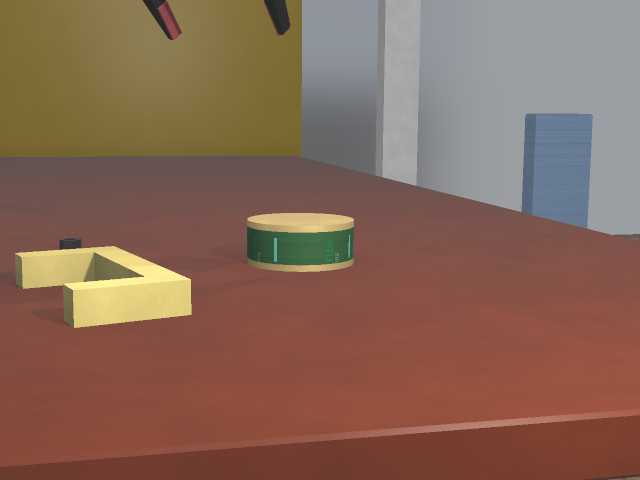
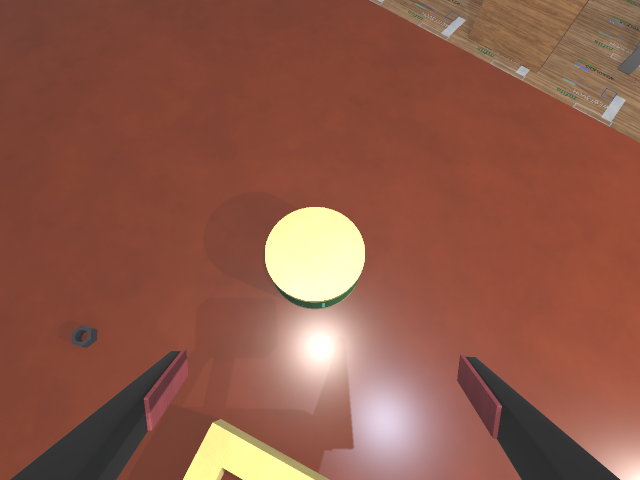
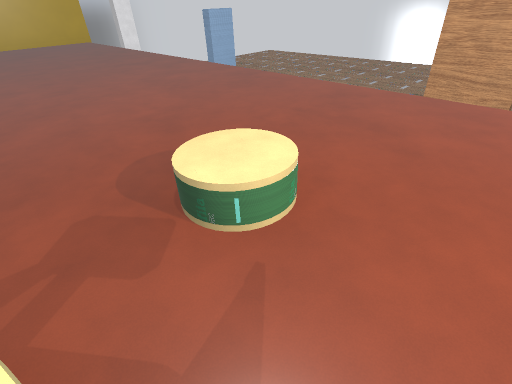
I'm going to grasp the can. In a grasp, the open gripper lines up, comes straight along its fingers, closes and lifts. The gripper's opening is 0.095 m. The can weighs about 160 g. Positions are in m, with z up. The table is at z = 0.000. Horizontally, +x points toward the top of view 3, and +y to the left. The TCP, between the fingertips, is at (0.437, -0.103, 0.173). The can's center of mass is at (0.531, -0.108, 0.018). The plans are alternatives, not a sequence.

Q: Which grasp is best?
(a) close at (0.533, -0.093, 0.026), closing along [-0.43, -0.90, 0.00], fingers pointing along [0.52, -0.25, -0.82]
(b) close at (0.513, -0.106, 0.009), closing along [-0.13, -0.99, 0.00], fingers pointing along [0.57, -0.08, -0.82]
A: (b)

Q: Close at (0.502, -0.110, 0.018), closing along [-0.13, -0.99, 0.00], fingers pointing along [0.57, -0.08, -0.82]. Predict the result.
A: It slips out as the fingers close.

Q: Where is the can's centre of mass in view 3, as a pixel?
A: (237, 173)

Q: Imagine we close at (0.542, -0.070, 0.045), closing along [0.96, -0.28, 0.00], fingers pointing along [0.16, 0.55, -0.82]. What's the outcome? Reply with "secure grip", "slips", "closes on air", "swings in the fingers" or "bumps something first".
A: closes on air

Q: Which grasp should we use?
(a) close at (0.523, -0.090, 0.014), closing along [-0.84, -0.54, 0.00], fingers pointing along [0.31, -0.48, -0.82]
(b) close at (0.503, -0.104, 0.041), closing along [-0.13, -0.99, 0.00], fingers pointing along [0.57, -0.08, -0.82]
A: (a)

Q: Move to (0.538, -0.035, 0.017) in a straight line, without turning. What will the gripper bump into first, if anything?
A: The can
